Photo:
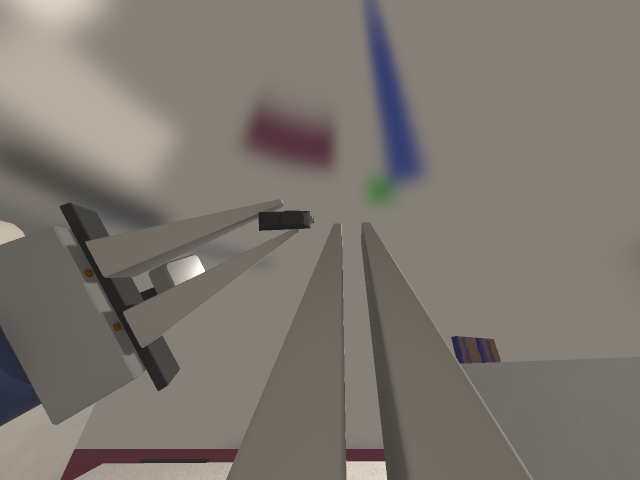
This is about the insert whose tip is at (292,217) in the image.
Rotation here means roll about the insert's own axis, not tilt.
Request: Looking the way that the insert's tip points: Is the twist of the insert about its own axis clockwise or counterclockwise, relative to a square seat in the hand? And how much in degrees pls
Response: 24° counterclockwise
